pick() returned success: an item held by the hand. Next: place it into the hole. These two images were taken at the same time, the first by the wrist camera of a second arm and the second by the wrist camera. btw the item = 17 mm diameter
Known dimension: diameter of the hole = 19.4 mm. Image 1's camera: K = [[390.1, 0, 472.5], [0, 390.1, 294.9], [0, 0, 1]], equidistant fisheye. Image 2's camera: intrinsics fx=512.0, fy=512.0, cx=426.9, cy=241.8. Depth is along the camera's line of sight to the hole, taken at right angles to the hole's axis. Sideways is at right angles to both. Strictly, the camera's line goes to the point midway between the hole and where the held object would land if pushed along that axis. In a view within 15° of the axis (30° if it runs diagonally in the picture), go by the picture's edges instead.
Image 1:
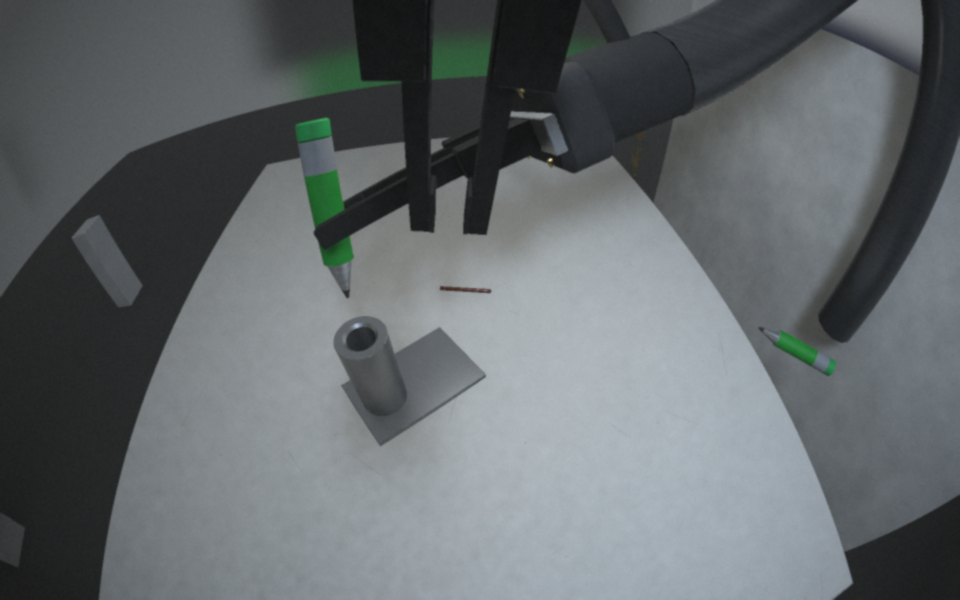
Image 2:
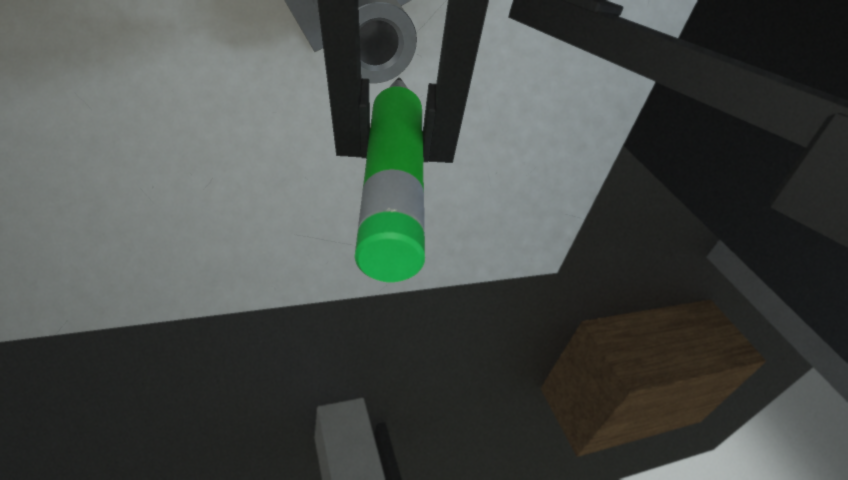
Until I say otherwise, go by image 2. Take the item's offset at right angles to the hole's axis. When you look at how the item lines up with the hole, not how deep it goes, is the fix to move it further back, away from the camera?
Yes

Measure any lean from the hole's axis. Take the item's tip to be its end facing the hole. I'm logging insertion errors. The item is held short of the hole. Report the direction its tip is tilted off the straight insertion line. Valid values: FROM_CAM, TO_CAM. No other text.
FROM_CAM

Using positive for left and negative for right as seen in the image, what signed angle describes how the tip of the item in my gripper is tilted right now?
-15°

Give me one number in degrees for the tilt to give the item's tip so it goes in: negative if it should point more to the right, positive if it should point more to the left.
+15°
